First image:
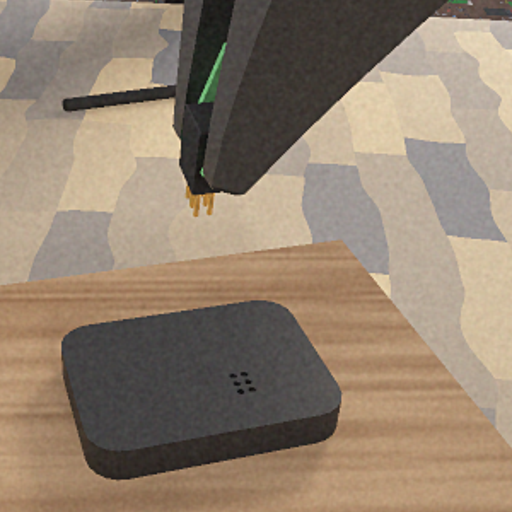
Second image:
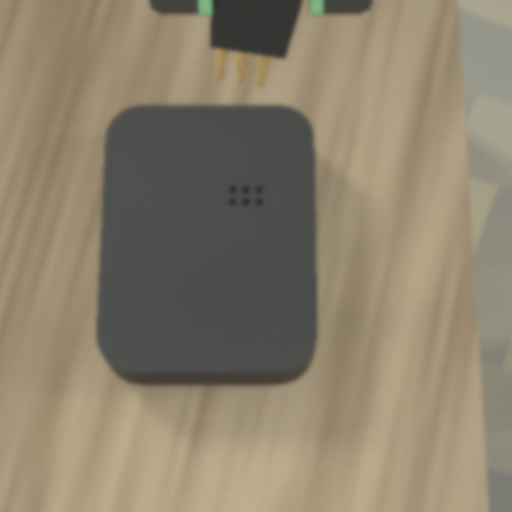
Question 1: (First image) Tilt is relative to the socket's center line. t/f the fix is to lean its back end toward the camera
false

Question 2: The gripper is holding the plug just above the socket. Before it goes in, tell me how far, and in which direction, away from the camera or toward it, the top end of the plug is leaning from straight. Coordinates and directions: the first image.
10.6 degrees, toward the camera

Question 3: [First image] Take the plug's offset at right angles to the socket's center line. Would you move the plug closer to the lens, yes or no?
No

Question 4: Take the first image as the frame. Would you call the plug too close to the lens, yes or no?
Yes

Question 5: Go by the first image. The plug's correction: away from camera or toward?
Away from the camera.

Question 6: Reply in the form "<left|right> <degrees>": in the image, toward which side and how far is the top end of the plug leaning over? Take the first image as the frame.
right 3.9

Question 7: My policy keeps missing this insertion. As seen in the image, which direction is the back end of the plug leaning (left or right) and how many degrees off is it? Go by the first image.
Right, 3.9 degrees

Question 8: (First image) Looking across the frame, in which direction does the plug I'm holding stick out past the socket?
To the left.
